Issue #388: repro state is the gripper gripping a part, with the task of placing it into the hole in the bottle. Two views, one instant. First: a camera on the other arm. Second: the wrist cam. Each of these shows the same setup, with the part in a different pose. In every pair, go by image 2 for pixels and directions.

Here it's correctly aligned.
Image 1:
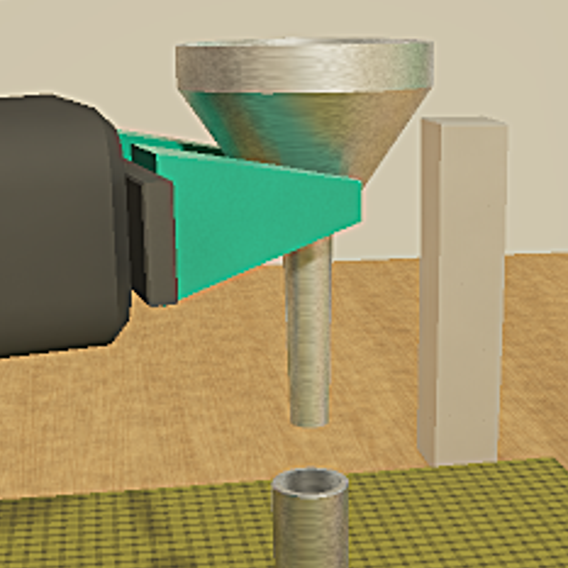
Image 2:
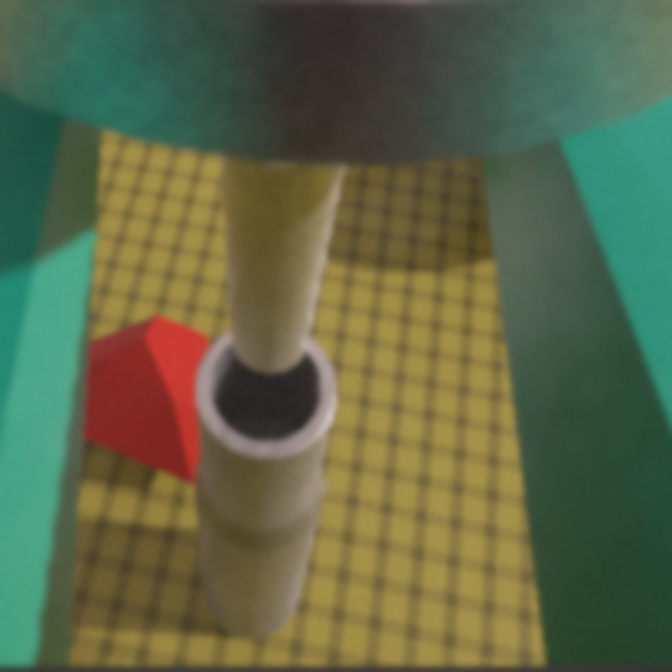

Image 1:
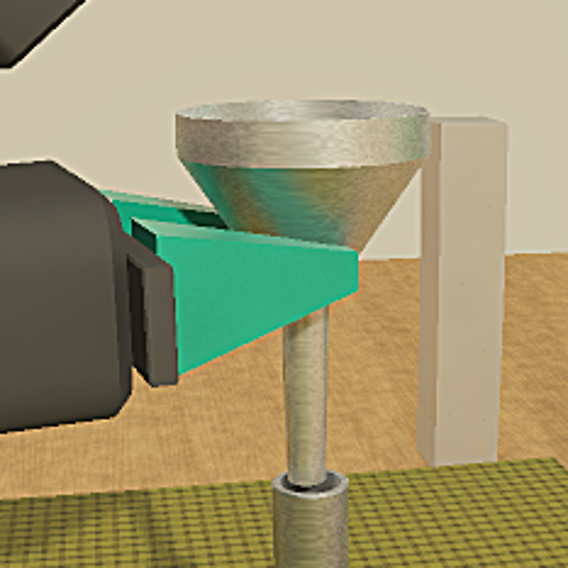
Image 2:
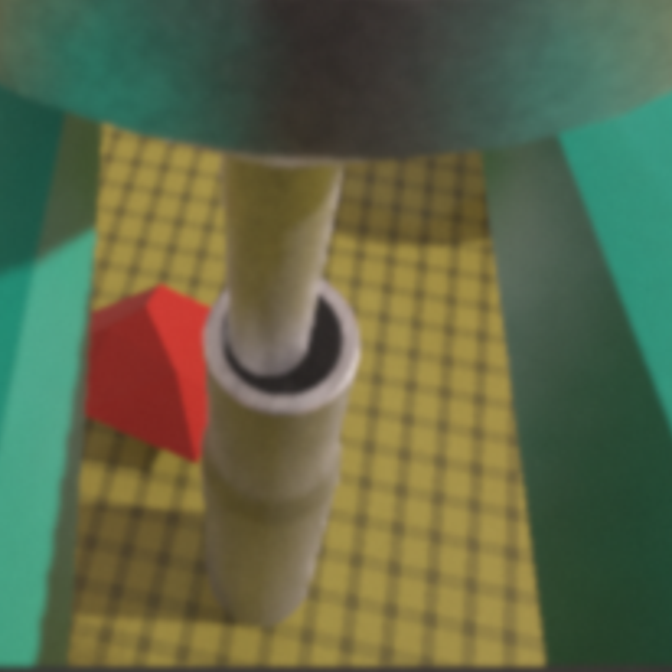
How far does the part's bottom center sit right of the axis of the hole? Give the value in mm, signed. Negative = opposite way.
-2
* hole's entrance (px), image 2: [281, 335]

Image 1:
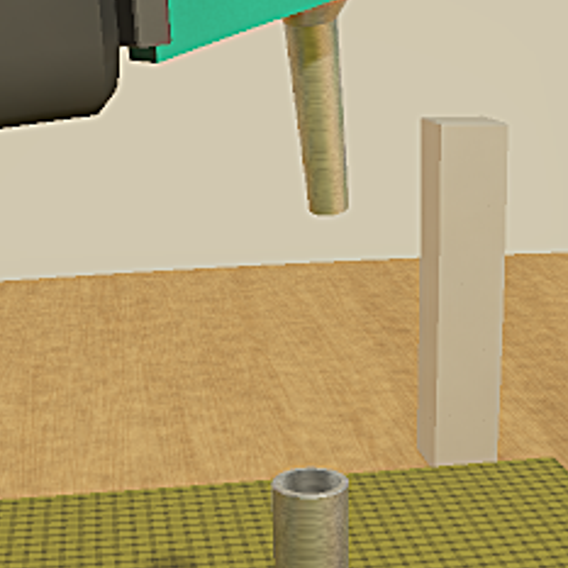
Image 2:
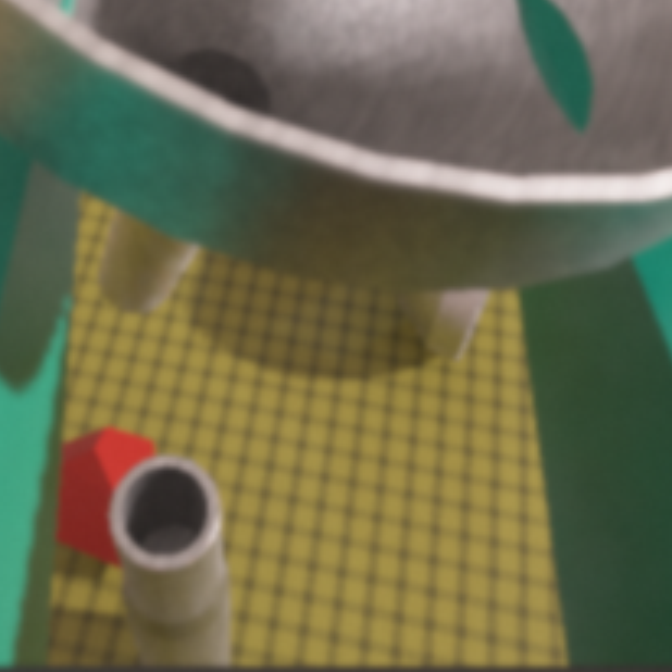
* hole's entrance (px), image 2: [165, 509]

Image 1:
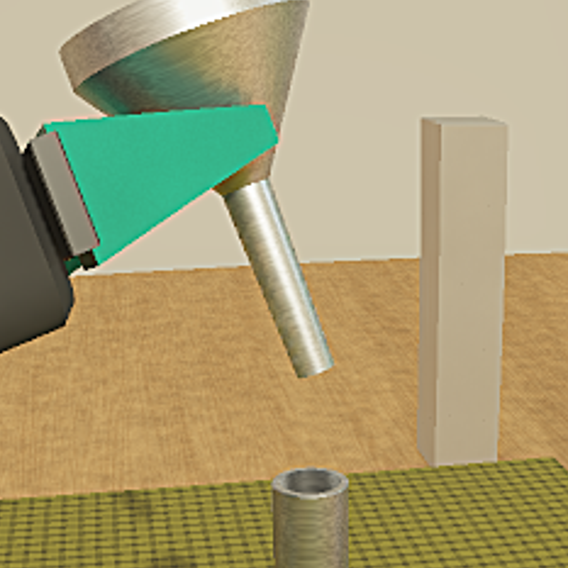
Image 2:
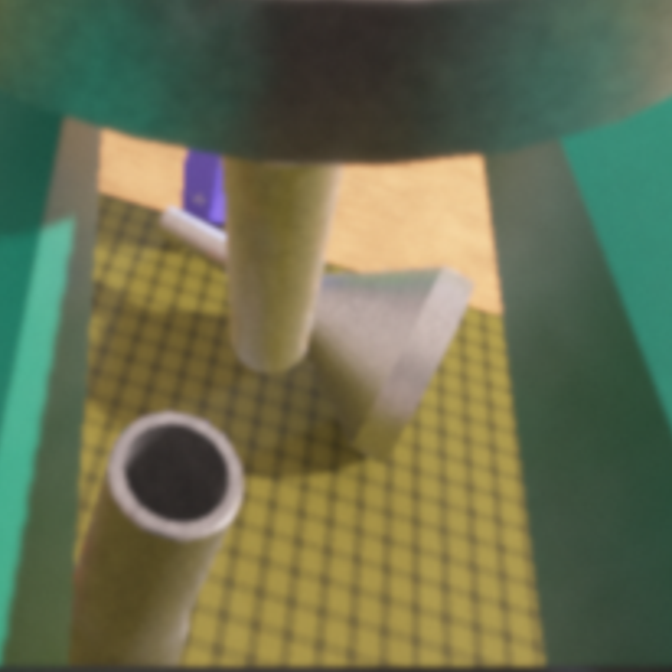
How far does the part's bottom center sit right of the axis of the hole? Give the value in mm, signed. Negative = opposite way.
5
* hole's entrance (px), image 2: [177, 470]
